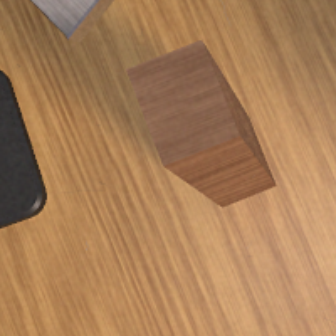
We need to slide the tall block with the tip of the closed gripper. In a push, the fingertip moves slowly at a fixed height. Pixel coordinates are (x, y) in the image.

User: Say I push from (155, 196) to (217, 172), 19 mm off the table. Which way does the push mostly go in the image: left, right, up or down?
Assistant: right

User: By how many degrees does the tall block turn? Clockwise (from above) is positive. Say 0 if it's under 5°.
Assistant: -19
